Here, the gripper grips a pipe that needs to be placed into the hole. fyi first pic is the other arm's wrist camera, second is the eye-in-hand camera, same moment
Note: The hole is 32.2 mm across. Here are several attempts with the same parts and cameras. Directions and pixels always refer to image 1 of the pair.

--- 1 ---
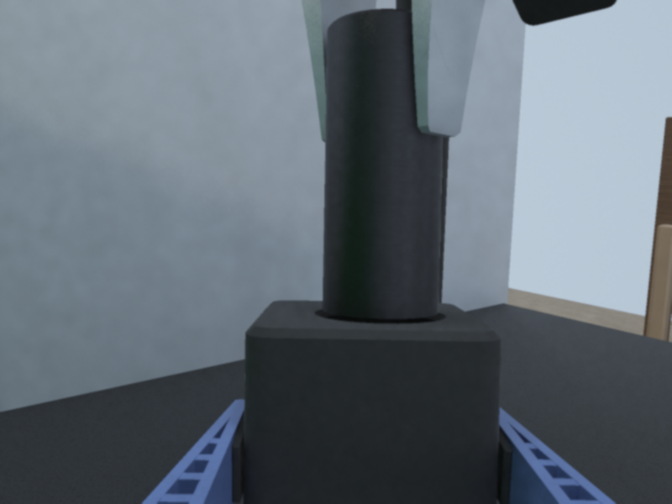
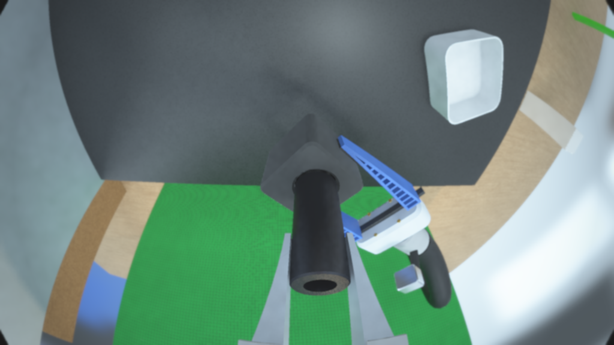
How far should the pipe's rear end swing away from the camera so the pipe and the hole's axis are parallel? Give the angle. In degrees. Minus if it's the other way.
0.0
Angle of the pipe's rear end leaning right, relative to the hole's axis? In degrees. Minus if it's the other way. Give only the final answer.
0.0
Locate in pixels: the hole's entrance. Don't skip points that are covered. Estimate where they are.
(379, 313)
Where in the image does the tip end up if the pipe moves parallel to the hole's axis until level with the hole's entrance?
(379, 313)
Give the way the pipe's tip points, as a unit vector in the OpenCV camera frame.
[-0.02, 1.00, 0.04]

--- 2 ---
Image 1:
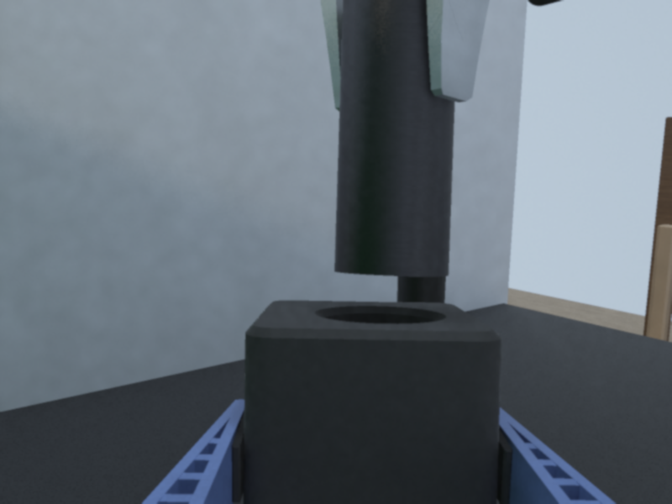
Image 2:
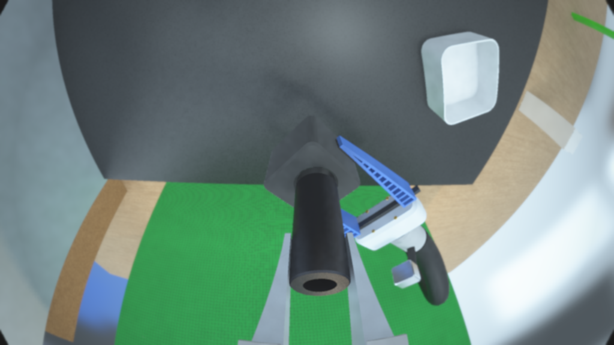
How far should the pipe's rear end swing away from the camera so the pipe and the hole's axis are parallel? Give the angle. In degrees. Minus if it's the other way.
-1.3
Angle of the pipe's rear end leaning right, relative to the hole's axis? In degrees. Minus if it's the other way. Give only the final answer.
+0.6
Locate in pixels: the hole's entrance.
(379, 313)
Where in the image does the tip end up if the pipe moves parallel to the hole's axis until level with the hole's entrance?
(390, 312)
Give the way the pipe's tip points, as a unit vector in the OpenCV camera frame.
[-0.03, 1.00, 0.02]

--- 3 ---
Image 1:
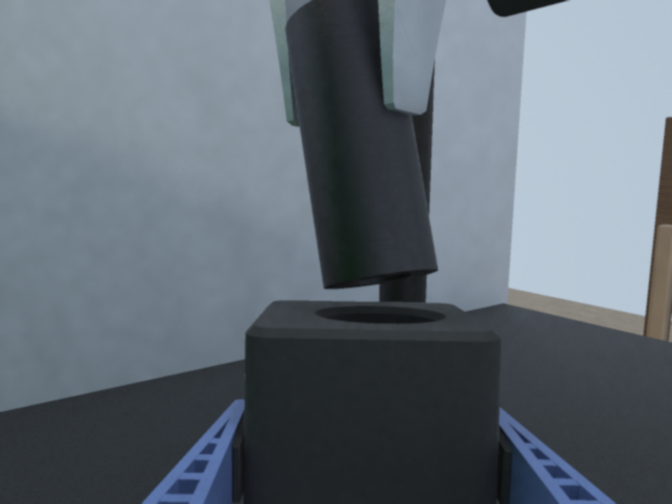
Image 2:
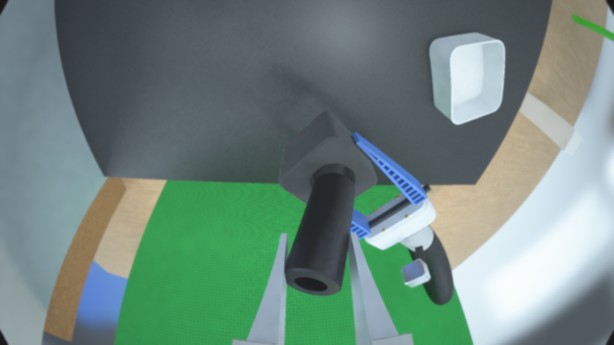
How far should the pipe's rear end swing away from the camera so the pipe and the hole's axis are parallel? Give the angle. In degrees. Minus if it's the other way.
-9.3
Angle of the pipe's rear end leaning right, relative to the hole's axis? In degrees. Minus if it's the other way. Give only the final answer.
-10.4
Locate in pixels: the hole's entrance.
(379, 313)
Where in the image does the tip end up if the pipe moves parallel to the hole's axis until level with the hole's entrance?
(379, 313)
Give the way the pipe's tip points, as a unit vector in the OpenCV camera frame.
[0.15, 0.98, -0.13]

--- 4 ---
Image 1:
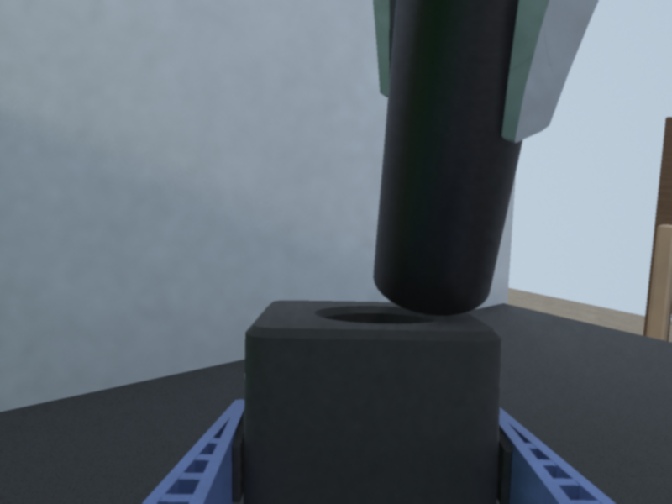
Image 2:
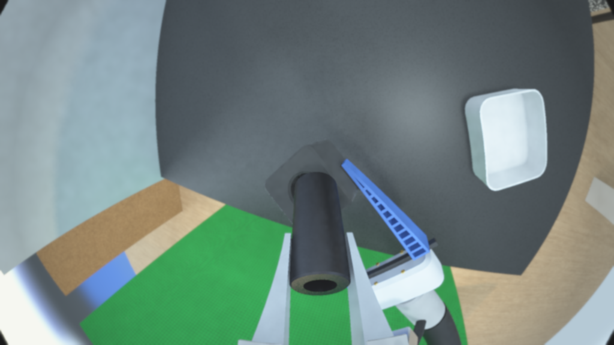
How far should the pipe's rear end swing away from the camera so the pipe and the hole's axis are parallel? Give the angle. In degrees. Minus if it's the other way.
+30.6
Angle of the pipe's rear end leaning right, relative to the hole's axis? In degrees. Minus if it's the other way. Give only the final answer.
+4.4
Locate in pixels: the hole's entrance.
(379, 313)
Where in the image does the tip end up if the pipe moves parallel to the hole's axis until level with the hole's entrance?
(430, 315)
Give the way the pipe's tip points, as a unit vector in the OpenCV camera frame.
[-0.04, 0.83, 0.55]
